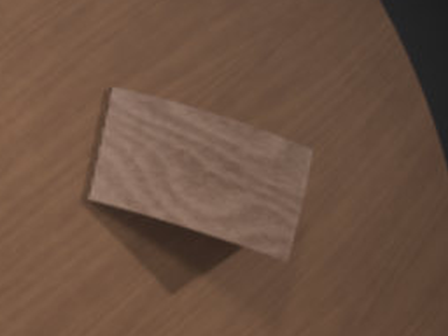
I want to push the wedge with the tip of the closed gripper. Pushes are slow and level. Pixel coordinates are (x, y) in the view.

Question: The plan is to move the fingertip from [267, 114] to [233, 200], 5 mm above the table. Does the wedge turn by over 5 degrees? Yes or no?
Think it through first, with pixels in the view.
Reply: In the view, it goes mostly down.
The center of mass is at [220, 179]. Projected to the push's height, it's at [212, 178].
The push's line passes right of the center of mass.
Pushing down, right of the center of mass, turns it clockwise.
Answer: Yes
